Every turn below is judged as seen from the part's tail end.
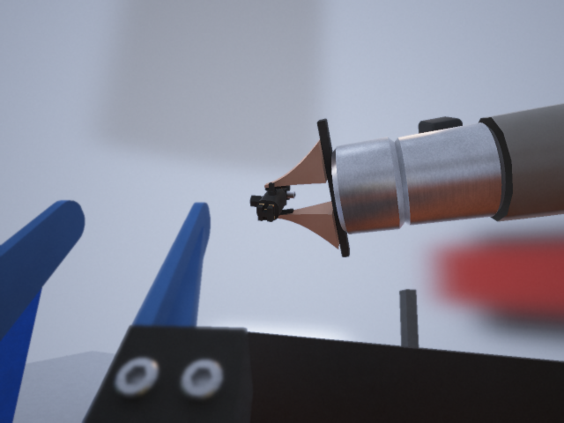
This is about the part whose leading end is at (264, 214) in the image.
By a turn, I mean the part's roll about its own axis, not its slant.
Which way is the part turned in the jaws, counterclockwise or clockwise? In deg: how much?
Counterclockwise, 13 degrees
